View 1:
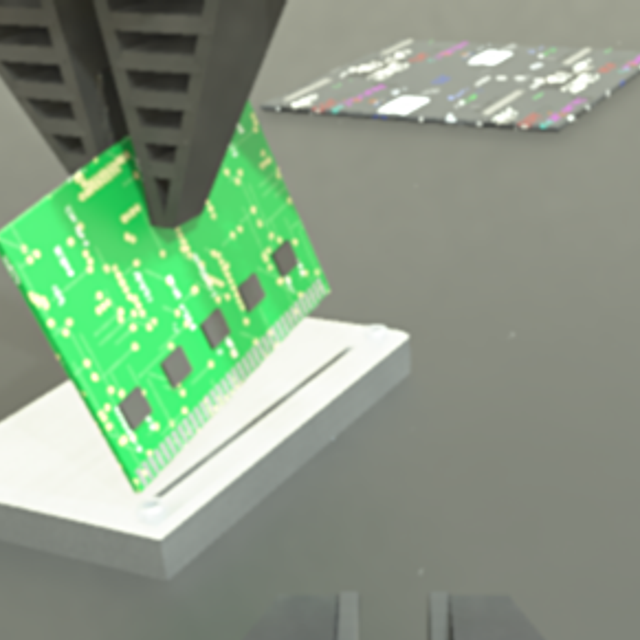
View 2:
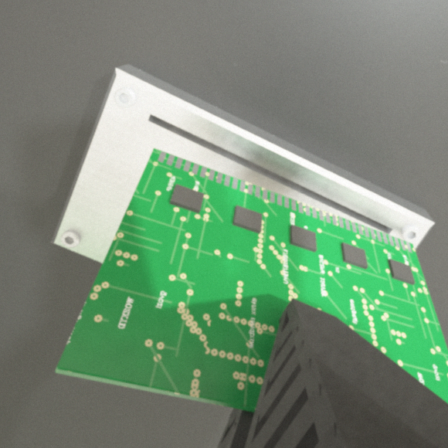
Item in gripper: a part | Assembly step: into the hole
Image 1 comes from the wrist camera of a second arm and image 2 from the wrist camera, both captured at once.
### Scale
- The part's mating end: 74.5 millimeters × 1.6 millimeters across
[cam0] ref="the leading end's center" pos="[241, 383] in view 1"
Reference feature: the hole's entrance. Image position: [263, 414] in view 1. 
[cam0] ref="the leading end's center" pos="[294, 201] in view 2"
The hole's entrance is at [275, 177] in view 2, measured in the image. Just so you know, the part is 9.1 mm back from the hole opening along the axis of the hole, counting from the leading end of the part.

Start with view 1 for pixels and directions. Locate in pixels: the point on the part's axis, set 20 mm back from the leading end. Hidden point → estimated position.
[195, 290]
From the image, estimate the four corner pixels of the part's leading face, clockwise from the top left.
[321, 295], [327, 294], [146, 488], [139, 489]
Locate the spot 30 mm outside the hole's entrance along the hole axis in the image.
[247, 268]
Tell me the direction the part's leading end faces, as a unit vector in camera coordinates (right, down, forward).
[0.36, 0.76, 0.55]
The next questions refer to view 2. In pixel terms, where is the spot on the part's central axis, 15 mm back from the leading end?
[296, 248]
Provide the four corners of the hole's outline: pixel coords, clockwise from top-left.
[154, 115], [389, 227], [385, 233], [151, 122]
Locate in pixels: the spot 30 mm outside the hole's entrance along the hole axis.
[271, 232]
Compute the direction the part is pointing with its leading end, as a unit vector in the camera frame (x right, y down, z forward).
[0.00, -0.60, 0.80]
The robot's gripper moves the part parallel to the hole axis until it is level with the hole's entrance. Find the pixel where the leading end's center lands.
[294, 187]
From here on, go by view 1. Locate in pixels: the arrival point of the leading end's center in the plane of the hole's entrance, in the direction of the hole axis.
[246, 426]
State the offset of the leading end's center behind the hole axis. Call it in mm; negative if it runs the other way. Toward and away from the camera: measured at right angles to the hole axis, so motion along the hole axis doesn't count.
-5
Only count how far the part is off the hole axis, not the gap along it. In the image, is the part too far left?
Yes
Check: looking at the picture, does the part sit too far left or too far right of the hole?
Too far left
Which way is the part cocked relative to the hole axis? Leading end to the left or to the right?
Right
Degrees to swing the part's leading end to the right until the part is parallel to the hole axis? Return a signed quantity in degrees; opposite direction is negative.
-18
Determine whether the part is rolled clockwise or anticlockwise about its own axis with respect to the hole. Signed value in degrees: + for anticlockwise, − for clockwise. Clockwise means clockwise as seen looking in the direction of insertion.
0
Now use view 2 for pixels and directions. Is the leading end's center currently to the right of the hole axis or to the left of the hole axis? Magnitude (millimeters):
5 mm right
